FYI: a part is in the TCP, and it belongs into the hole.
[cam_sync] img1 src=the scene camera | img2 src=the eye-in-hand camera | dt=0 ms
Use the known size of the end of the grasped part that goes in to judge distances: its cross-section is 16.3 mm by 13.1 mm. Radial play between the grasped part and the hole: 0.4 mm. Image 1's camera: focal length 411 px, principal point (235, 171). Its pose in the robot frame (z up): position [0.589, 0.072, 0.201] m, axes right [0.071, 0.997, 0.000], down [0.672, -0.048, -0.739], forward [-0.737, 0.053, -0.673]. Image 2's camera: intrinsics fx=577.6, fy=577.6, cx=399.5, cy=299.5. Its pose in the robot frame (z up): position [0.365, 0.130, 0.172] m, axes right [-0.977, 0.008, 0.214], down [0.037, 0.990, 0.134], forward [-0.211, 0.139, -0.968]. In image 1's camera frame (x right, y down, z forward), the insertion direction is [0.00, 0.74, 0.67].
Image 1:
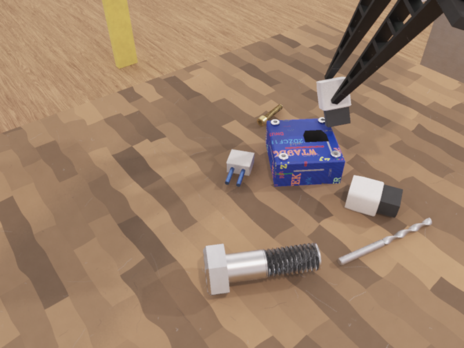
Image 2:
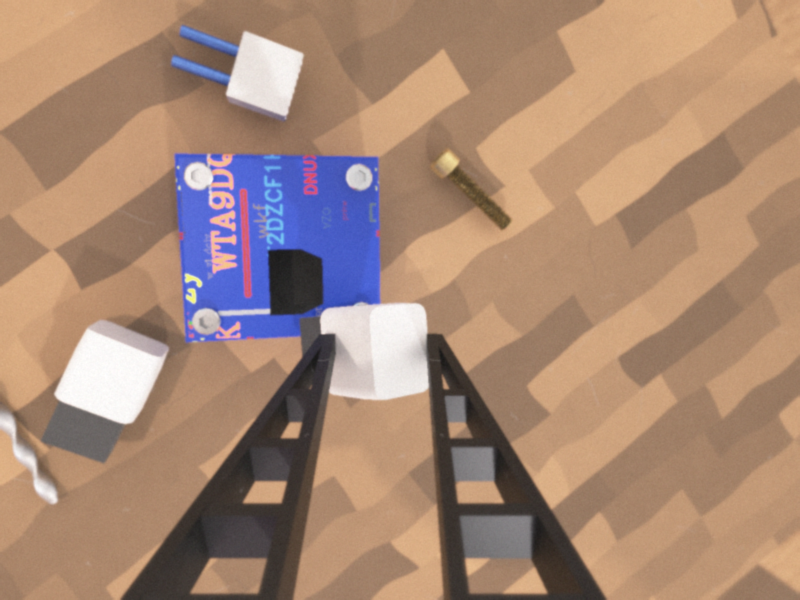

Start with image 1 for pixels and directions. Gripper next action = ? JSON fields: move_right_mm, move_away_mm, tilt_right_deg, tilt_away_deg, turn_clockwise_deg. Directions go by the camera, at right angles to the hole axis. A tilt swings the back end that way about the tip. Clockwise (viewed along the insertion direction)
{"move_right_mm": -13.6, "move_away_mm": -11.3, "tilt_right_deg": 17, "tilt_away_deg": -23, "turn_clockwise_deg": 0}
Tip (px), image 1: (336, 124)
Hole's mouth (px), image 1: (315, 135)
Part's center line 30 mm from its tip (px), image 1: (331, 82)
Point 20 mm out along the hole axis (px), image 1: (318, 112)
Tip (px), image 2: (323, 347)
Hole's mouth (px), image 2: (296, 282)
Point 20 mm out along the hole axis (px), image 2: (299, 291)
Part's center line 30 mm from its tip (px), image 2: (396, 350)
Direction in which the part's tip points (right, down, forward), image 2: [-0.62, 0.05, 0.78]
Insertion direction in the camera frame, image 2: [-0.21, -0.13, 0.97]
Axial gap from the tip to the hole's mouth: 5 mm
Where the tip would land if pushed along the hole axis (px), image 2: (322, 343)
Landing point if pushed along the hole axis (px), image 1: (335, 129)
